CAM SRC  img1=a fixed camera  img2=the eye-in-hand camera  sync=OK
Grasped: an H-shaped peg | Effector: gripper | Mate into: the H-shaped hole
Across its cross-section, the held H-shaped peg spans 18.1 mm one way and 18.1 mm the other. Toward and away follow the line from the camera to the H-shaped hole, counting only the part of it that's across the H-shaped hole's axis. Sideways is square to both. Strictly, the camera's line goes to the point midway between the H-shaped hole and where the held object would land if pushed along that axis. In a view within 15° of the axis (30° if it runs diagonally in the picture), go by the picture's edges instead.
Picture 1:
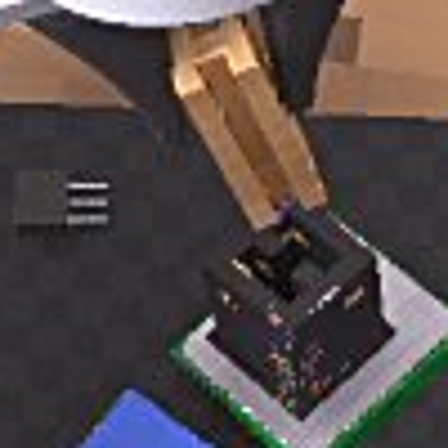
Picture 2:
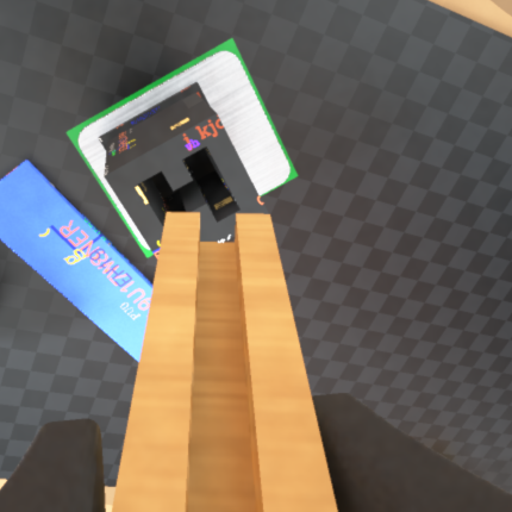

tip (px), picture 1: (280, 184)
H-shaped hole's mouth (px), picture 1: (289, 258)
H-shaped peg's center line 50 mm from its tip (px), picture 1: (228, 85)
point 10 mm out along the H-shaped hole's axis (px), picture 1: (285, 235)
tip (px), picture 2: (216, 254)
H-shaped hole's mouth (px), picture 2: (190, 197)
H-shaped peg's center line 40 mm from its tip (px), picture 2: (219, 456)
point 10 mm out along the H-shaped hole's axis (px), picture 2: (196, 212)
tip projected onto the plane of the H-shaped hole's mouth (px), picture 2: (193, 196)
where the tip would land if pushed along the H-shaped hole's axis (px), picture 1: (291, 256)
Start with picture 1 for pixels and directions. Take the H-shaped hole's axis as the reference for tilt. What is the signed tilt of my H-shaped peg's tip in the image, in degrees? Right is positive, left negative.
9°
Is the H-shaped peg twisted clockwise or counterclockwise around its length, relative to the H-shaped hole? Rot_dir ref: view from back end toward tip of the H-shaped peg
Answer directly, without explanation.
clockwise
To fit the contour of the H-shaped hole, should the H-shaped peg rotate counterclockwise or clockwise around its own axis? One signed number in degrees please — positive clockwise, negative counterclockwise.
-28
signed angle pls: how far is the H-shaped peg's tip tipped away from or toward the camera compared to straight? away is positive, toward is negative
+7°
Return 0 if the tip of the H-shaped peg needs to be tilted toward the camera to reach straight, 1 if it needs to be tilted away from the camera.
0
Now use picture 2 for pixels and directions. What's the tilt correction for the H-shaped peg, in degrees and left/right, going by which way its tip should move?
12° left
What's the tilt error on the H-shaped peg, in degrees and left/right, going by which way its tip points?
12° right
